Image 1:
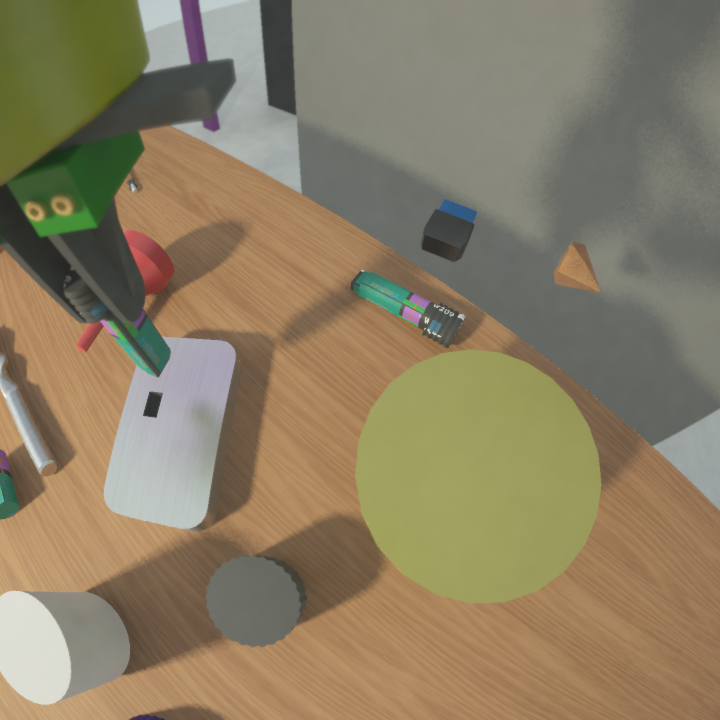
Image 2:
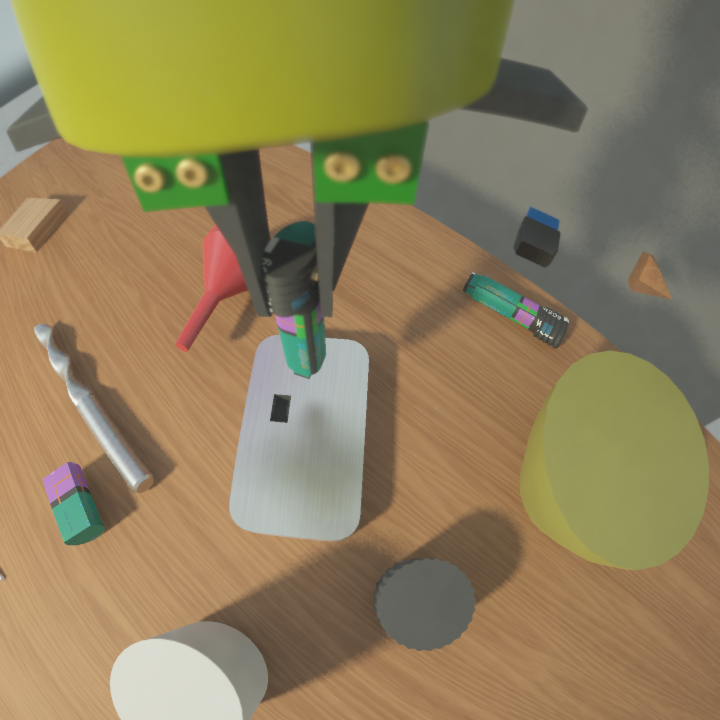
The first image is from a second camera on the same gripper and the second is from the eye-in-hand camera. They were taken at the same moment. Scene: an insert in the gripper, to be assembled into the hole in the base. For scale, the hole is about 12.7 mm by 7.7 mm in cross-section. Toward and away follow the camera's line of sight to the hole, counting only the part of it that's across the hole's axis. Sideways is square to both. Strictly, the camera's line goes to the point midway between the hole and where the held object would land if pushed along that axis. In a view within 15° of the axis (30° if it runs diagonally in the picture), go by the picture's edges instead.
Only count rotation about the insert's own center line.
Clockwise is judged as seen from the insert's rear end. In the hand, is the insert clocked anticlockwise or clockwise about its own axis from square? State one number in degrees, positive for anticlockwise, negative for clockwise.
-19
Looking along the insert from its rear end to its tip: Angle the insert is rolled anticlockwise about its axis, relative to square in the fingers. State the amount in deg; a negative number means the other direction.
-19
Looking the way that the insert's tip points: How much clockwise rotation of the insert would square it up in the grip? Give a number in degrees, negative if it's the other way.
-19
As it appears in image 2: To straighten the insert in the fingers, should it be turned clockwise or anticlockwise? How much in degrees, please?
19° anticlockwise
